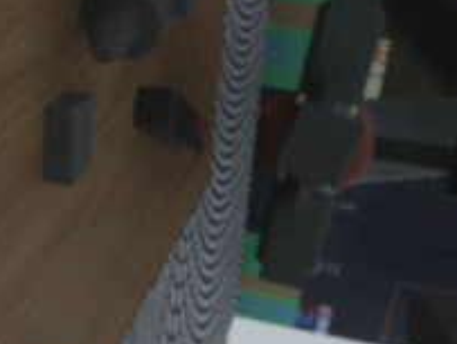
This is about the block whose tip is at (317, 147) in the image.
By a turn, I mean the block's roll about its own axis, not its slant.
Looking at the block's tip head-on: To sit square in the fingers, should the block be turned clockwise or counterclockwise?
Counterclockwise
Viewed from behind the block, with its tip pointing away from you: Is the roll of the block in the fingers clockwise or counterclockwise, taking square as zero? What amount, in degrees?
Counterclockwise, 12°
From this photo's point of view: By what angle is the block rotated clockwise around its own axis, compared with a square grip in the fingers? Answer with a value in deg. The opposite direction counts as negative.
12
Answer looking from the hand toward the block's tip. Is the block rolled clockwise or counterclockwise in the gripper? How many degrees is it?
Counterclockwise, 12°
